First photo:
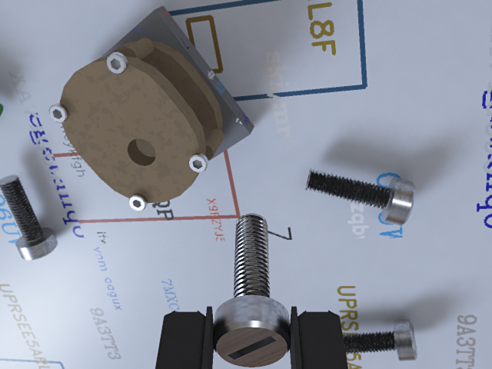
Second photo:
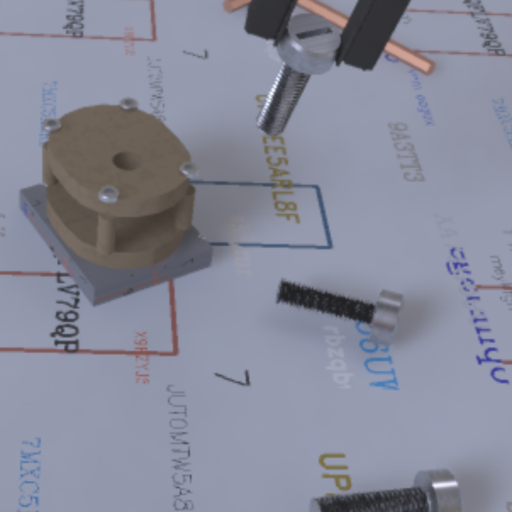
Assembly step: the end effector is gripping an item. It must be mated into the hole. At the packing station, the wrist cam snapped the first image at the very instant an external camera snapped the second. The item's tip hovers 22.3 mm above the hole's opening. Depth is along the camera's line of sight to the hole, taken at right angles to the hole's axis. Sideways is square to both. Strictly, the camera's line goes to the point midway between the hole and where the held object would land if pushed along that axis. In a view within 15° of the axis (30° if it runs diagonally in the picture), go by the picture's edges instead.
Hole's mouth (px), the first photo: [141, 152]
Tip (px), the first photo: [251, 224]
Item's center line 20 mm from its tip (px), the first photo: [251, 289]
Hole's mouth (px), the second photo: [127, 160]
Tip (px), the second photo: [269, 125]
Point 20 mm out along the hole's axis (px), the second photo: [132, 102]
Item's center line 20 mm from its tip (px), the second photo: [294, 73]
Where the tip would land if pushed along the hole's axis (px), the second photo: [258, 191]
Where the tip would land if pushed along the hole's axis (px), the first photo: [267, 181]
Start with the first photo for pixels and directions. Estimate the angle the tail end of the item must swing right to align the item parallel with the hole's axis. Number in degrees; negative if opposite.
-15
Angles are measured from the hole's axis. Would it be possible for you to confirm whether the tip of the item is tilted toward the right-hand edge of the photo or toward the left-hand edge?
It is tilted toward the left-hand edge.
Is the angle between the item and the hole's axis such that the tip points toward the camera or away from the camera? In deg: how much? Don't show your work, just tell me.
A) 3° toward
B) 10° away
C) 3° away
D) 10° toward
A
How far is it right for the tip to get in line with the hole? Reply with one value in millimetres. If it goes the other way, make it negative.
-35.0
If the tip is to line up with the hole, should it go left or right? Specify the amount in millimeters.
35.0 mm left
